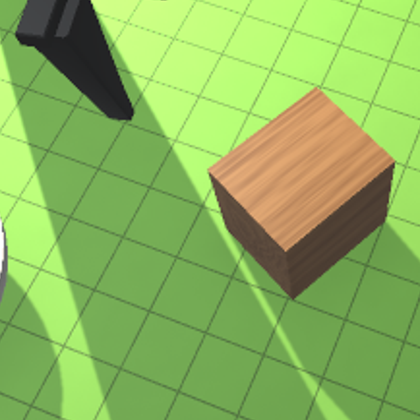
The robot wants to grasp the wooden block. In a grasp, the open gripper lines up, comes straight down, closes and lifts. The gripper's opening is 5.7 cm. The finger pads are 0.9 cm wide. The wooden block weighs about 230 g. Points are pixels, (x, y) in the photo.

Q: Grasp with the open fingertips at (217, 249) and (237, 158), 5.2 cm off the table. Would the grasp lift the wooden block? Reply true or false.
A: false
